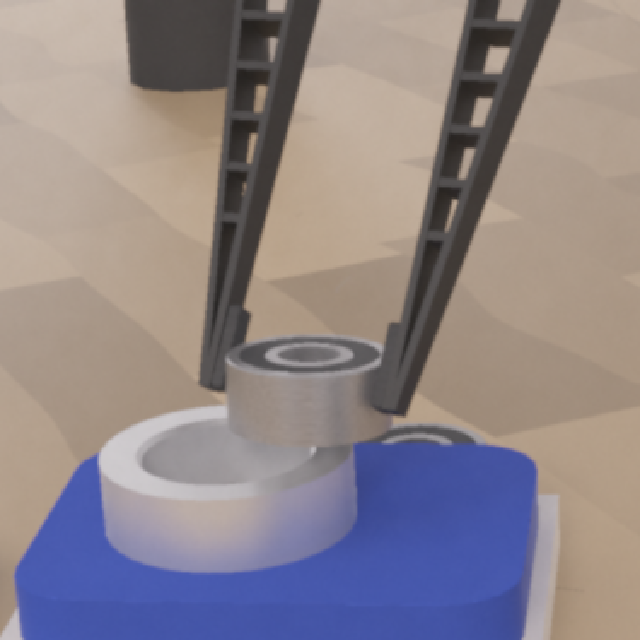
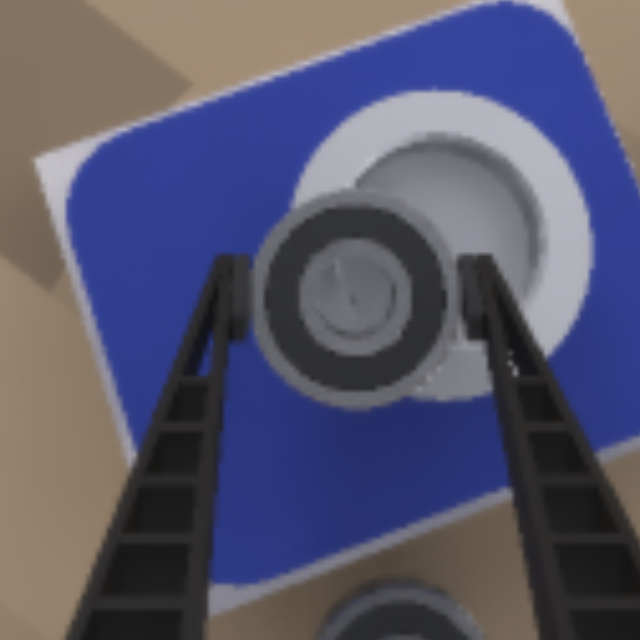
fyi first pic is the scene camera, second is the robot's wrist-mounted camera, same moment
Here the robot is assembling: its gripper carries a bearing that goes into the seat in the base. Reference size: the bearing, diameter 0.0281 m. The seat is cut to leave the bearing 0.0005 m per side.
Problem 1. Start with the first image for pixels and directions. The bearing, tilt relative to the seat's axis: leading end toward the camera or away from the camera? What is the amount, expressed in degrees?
Toward, 5°
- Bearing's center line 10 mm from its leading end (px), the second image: (355, 296)
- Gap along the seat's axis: 3.9 mm
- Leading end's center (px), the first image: (309, 422)
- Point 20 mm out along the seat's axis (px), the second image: (452, 228)
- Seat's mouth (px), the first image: (225, 449)
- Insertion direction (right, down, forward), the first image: [0.08, 0.92, 0.39]
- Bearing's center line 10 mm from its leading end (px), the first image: (309, 365)
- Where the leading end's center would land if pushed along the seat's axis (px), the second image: (352, 294)
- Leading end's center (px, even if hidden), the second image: (353, 292)
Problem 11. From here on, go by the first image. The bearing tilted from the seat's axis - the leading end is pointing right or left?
Left
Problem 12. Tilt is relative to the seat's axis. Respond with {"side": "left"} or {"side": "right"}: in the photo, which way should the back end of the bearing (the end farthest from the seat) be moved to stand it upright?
{"side": "left"}
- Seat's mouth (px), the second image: (439, 240)
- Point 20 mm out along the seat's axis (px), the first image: (217, 338)
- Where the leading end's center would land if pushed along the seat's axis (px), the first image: (310, 444)
